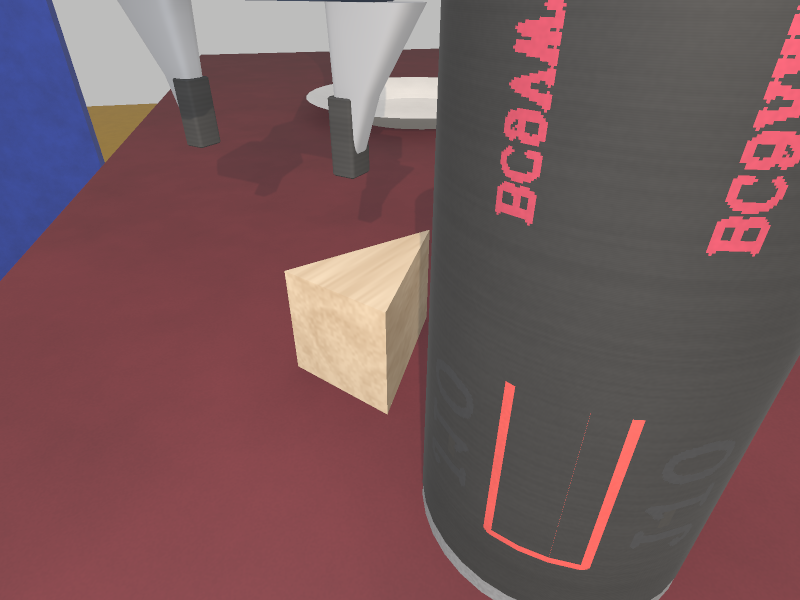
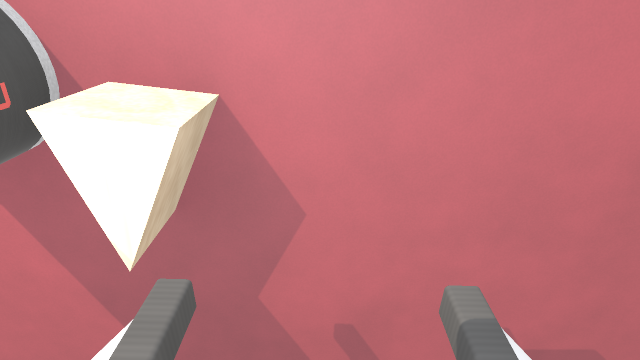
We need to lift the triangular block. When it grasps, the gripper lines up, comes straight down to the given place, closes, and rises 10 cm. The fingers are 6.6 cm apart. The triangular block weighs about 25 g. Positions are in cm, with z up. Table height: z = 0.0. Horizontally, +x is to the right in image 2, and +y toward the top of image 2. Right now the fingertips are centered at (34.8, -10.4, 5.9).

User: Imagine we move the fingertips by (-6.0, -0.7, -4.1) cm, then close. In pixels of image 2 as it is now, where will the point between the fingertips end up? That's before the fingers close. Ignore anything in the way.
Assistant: (165, 227)

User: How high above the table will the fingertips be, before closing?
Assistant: 1.8 cm

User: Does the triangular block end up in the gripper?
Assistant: Yes.
